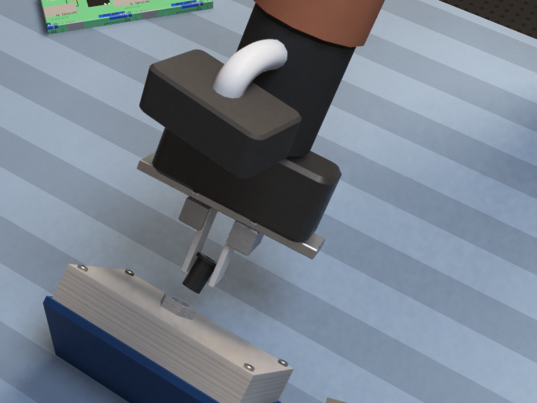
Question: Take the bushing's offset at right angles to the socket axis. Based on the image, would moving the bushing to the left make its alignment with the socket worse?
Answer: No
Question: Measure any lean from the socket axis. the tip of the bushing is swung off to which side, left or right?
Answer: left
